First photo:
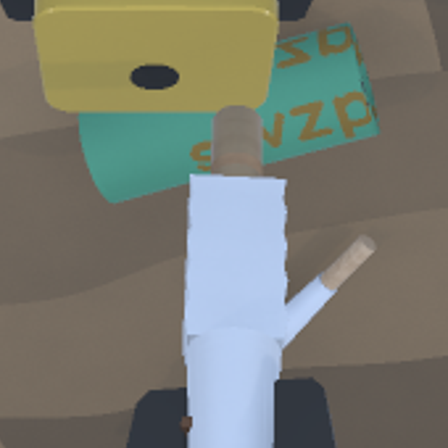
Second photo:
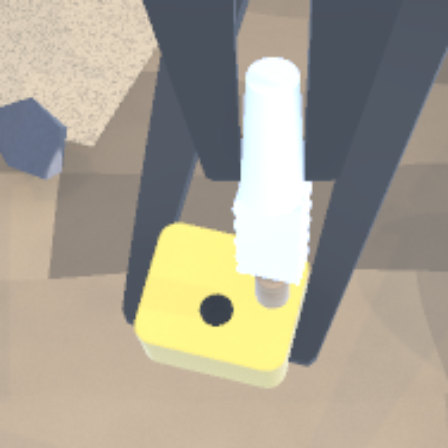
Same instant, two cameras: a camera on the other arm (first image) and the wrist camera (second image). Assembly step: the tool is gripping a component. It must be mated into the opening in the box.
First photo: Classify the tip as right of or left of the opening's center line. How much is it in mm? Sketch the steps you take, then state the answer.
Tip at x=237, y=121, opening at x=154, y=77
Gap along the axis ≈ 8.2 mm
Pushed straight in, it lands at x=235, y=64
Its miss has a component of 80.9 px right
Scale that way ≈ 7.9 px/mm
Offset = 80.9 / 7.9 = 10.2 mm
=> Right, 10.2 mm
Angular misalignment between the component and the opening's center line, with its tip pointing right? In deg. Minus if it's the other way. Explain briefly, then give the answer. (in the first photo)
Tip at x=237, y=121
30 mm back along its center line: x=234, y=327
If it were straight, that would be at x=243, y=353
The difference has a component of 11.1 px left
At about 9.03 px/mm, that's 11.1 / 9.03 = 1.2 mm
Its rear end leans asin(1.2 / 30) = 2° that way, so its tip points right
=> 2
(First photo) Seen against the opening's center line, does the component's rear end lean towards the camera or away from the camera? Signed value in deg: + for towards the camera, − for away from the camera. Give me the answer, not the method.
13
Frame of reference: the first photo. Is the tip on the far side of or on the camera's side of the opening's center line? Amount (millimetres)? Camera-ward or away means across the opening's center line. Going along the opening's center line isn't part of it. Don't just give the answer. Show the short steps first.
The first photo: tip at x=237, y=121, opening at x=154, y=77
The second photo: tip at x=272, y=294, opening at x=216, y=309
Let g be the gap along the axis, d the offset away from the first photo's camera, and s the offset to the right in the first photo
s ≈ 10.2 mm
In the first photo it looks 5.3 mm out along the axis: 0.85 g + 0.53 d - 0.02 s = 5.3
In the second photo it looks 0.6 mm out along the axis: 0.28 g - 0.88 d - 0.39 s = 0.6
Solving: g = 8.1 mm, d = -2.6 mm
=> Camera's side, 2.6 mm
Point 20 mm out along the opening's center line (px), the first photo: x=154, y=218
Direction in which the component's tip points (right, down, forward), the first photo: [0.05, -0.86, 0.51]
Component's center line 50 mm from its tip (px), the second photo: x=272, y=121
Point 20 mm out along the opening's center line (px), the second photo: x=209, y=278
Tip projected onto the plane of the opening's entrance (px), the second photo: x=272, y=307
